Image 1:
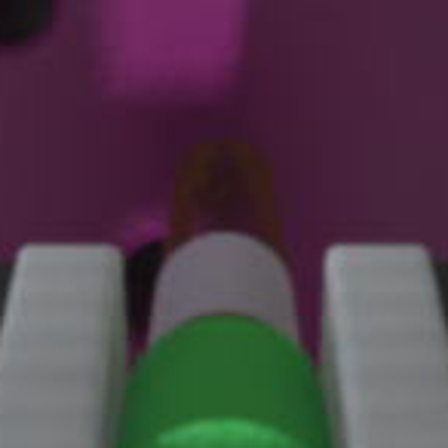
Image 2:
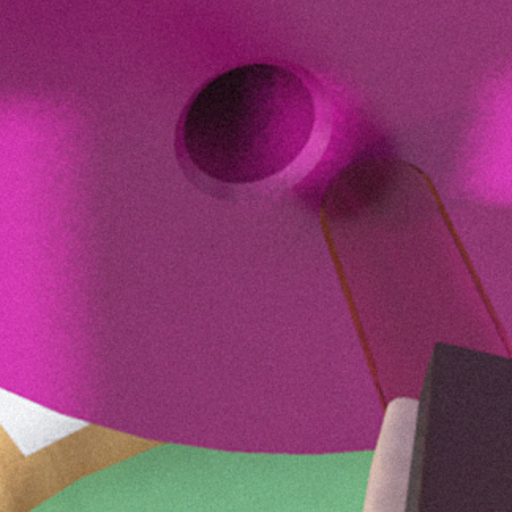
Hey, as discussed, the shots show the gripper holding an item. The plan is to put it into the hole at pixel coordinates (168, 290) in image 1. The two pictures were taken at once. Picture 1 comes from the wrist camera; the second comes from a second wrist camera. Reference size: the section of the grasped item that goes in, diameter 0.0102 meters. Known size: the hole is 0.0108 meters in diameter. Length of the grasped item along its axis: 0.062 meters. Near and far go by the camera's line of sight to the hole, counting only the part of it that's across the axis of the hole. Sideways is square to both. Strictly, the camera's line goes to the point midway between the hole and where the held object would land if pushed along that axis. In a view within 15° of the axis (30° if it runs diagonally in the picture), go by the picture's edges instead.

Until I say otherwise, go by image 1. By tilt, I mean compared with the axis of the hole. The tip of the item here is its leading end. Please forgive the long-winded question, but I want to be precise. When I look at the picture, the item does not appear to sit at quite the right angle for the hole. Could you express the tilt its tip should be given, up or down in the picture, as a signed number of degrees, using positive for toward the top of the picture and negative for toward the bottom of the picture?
-12°
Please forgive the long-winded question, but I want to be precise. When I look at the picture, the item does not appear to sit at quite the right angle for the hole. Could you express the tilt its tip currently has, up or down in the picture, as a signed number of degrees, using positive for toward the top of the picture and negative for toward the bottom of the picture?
+12°
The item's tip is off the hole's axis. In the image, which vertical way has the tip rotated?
Up
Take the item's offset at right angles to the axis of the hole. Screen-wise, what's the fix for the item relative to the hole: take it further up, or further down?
Take it further down on the screen.
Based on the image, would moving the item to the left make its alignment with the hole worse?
No
